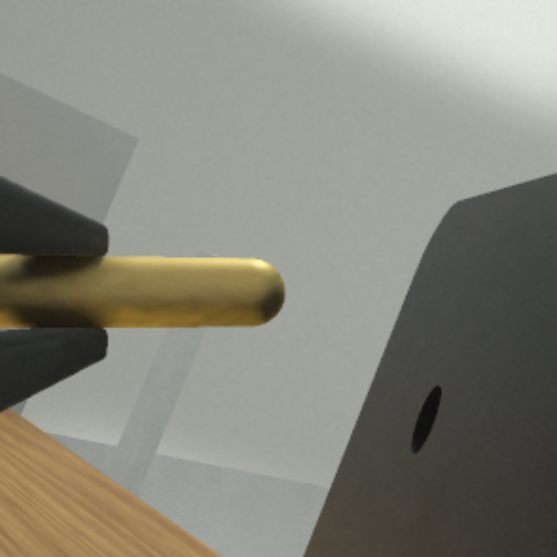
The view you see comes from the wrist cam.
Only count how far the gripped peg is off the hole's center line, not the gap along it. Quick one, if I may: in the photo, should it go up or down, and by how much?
Down, 7.2 mm
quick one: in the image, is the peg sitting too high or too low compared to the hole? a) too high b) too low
a
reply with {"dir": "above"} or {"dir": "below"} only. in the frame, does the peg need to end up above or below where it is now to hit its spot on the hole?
{"dir": "below"}
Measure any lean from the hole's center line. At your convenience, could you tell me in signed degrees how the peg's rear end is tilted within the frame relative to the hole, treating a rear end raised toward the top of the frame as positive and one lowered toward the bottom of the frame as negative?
-21.2°
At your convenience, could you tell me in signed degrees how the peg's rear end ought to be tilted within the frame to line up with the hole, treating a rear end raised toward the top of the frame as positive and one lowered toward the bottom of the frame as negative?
+21.2°
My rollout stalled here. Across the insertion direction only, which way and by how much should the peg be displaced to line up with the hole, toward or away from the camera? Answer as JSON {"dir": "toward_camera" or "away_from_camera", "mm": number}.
{"dir": "away_from_camera", "mm": 8.0}
